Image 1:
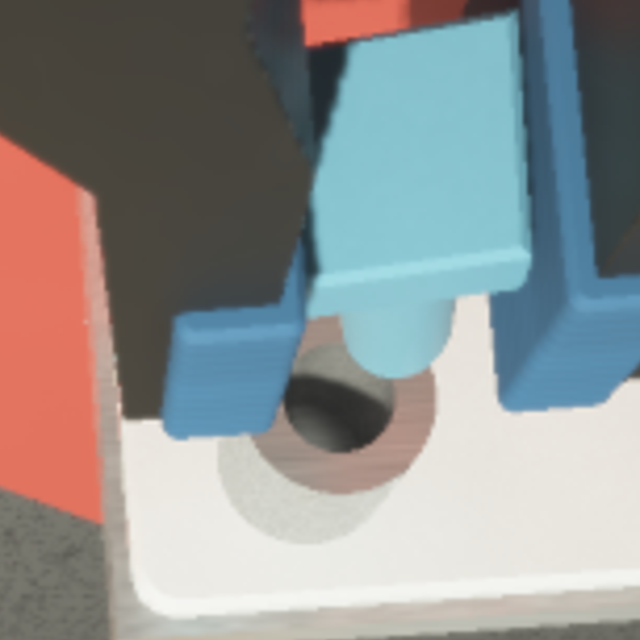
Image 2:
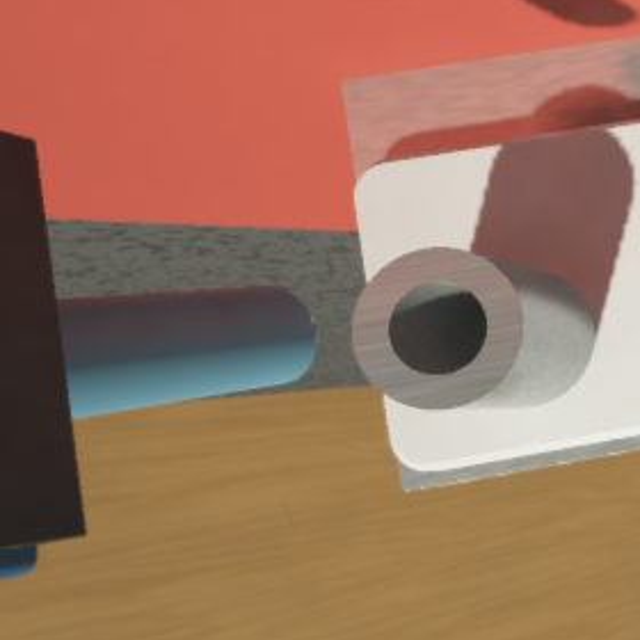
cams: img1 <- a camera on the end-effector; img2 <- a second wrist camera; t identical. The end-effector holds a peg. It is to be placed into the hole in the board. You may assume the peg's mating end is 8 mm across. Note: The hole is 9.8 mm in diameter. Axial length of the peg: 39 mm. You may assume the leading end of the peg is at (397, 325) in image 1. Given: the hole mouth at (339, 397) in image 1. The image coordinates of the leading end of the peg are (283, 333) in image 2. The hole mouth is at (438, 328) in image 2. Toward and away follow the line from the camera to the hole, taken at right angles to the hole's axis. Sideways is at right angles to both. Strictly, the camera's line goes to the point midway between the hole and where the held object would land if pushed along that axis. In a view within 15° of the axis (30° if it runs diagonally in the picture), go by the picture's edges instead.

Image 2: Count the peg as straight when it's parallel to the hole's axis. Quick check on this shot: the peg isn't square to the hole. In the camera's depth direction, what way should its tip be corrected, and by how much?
Away from the camera, 11°

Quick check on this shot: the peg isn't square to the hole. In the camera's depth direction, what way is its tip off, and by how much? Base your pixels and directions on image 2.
Toward the camera, 11°

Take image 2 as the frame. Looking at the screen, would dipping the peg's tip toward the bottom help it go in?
Yes

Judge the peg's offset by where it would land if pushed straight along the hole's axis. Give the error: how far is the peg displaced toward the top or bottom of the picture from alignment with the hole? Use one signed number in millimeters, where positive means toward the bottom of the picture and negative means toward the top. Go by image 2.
+1.9 mm

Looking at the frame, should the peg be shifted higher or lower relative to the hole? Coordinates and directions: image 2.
Higher
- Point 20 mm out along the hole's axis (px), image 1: (393, 301)
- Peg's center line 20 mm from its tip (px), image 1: (399, 251)
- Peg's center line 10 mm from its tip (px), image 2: (143, 349)
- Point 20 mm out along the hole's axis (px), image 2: (284, 310)
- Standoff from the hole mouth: 20.5 mm
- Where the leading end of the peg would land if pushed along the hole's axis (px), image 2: (441, 347)
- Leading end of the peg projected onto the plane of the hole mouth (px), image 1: (341, 420)
